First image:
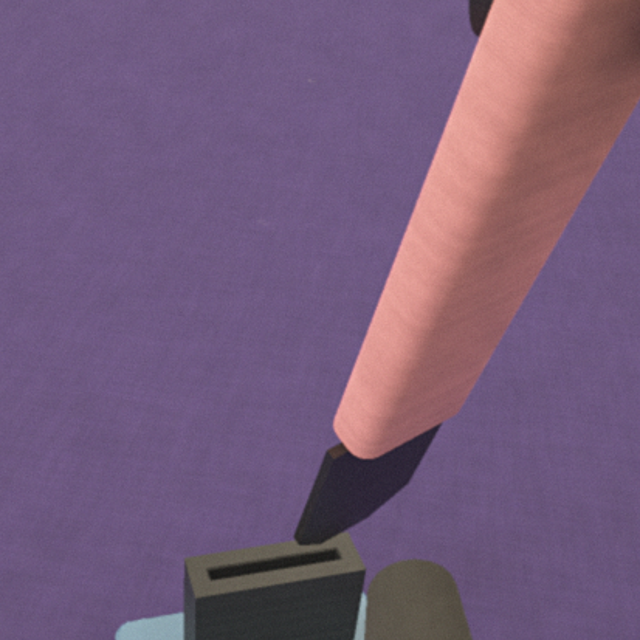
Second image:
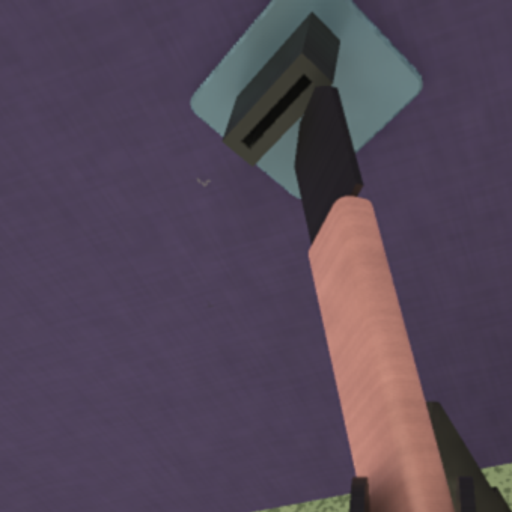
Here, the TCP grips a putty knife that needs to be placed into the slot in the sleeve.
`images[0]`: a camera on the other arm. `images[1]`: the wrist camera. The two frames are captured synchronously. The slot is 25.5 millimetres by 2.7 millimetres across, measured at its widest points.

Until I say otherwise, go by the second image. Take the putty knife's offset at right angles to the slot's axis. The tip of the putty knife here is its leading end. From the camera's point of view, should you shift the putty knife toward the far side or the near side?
The far side

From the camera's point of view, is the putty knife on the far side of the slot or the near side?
The near side

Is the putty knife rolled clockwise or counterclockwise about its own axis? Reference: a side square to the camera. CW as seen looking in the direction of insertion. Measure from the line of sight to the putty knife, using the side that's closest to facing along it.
clockwise

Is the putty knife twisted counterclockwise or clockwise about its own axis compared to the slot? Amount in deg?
counterclockwise, 20°

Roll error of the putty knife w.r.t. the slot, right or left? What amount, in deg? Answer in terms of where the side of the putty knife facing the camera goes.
left, 20°

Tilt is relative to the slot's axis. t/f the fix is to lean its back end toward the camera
true

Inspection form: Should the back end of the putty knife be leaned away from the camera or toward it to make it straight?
The back end should be leaned 10° toward the camera.

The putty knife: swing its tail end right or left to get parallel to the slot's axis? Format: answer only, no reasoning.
left
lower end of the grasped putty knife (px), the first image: (342, 529)
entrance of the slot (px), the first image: (274, 563)
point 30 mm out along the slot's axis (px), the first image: (285, 440)
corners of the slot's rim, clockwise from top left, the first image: (207, 569), (336, 548), (341, 558), (211, 579)
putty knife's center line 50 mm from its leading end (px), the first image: (417, 375)
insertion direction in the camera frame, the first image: [-0.03, 0.80, 0.60]
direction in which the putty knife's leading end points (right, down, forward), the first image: [-0.11, 0.55, 0.83]
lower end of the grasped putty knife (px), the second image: (309, 105)
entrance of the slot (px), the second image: (275, 113)
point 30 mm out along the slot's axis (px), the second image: (259, 176)
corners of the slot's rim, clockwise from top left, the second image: (303, 74), (312, 82), (249, 148), (241, 141)
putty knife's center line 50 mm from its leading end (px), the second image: (348, 267)
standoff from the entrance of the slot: 8.9 mm
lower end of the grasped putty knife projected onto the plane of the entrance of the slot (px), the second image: (312, 88)
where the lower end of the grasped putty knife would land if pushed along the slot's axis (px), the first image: (337, 562)
